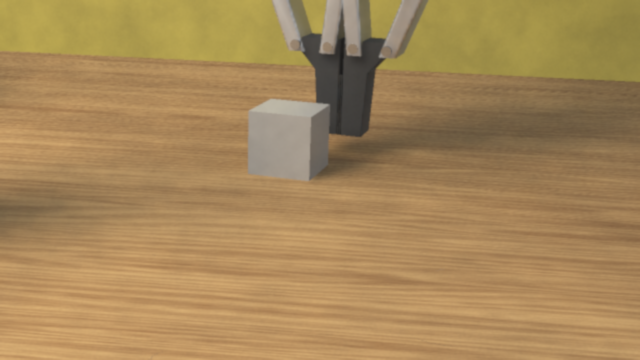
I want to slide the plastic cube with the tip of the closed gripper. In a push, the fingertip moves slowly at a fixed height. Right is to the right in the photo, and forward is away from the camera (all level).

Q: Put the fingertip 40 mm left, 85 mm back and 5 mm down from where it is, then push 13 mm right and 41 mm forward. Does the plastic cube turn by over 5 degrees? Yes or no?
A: No
